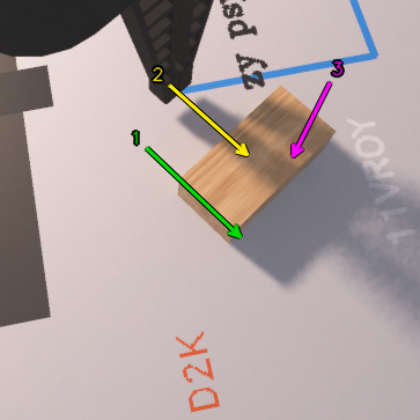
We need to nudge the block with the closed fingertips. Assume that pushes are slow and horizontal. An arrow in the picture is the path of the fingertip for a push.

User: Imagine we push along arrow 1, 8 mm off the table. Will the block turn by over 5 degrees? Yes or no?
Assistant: Yes
